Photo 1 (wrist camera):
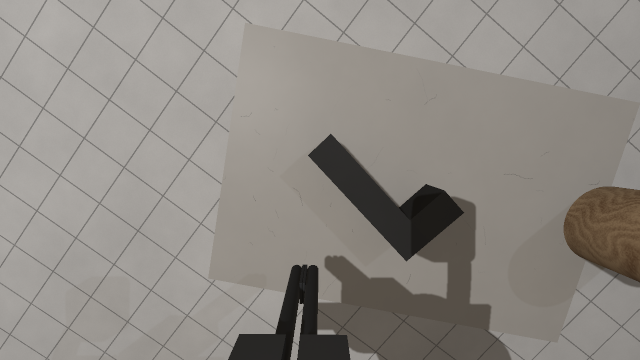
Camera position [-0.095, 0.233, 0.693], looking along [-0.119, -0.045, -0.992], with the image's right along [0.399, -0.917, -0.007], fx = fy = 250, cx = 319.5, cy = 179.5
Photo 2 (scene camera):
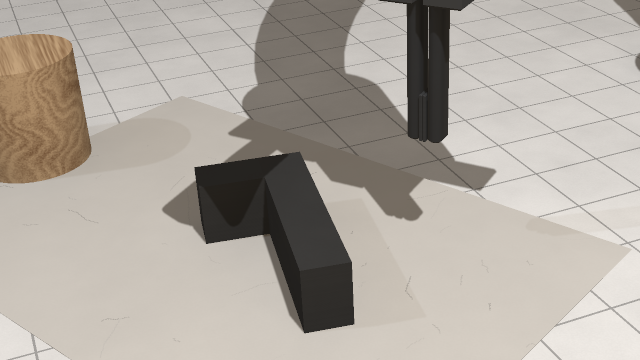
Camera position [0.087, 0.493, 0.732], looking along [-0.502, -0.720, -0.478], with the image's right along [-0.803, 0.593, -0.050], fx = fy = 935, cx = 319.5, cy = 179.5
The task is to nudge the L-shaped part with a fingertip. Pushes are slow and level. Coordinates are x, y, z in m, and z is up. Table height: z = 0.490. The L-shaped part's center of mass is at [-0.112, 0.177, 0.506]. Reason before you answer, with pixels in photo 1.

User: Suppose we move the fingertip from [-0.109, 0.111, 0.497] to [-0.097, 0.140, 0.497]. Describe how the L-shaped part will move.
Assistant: Center of mass: [380, 199]
Path: [452, 225] to [428, 198]
Looking along the push, its line passes 0.029 m right of the center of mass.
Pushing on the right turns it counterclockwise.
Answer: It slides, and turns counterclockwise by about 10° (seen from above).
